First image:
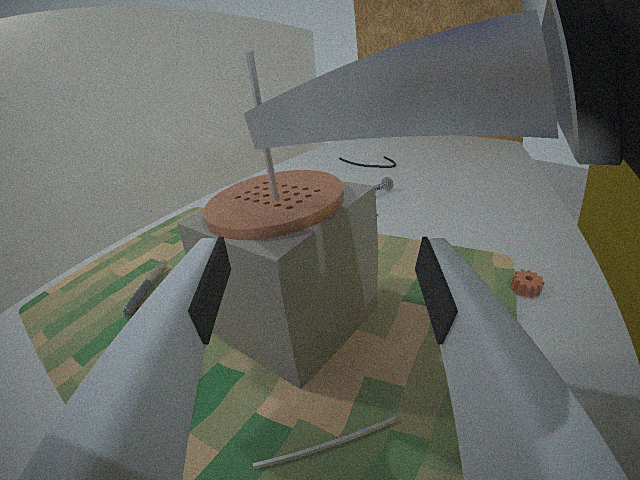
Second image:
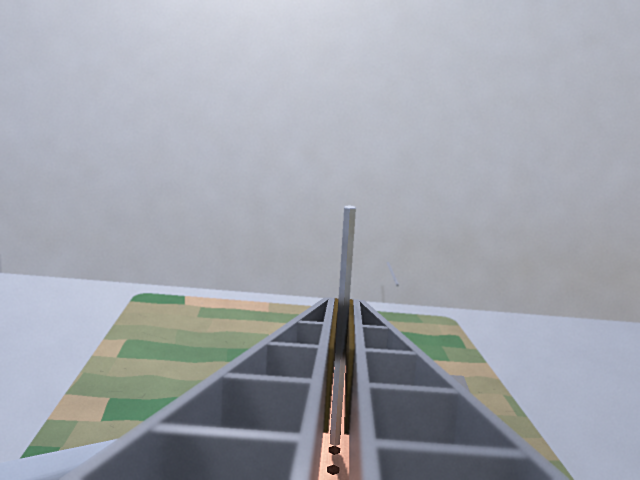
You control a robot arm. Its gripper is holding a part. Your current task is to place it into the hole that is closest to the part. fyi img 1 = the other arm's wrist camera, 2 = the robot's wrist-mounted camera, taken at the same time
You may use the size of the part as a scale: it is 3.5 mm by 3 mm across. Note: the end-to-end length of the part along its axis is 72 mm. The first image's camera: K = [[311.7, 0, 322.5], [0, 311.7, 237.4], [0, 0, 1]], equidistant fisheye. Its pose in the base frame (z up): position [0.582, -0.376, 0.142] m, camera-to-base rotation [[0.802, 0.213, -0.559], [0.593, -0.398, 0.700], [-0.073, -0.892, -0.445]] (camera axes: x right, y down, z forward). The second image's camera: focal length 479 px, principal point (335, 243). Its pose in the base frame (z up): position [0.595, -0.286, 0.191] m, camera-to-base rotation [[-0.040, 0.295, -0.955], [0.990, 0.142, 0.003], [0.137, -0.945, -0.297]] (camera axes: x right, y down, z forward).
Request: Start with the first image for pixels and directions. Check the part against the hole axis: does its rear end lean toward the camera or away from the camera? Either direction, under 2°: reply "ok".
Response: ok
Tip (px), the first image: (276, 200)
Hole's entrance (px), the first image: (277, 205)
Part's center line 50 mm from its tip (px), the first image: (257, 98)
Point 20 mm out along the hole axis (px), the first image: (269, 166)
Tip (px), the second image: (334, 442)
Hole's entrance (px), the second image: (334, 450)
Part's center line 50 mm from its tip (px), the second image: (344, 286)
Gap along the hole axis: 2.6 mm
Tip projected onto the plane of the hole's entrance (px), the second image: (334, 450)
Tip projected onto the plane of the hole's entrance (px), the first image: (277, 205)

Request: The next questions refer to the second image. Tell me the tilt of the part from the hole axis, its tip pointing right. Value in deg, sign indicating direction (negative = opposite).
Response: 0

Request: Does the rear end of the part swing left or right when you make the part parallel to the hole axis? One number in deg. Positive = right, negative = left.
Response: 0
